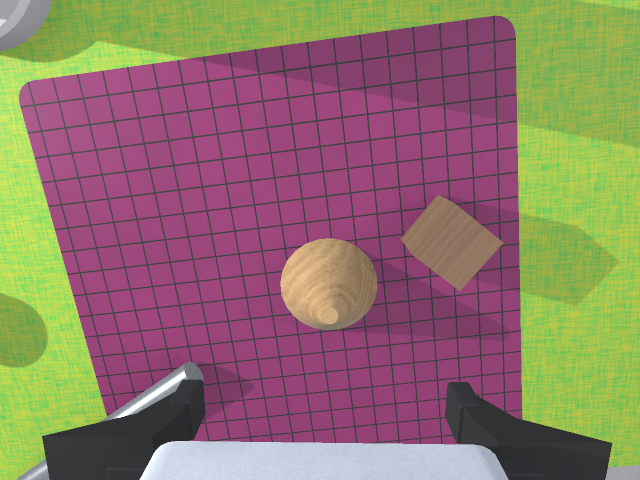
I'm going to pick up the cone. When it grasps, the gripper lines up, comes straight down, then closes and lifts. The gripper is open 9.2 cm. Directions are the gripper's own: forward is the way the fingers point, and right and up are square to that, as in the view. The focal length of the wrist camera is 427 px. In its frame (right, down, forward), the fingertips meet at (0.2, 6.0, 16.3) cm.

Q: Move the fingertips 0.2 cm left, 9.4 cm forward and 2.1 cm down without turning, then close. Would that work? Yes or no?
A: No
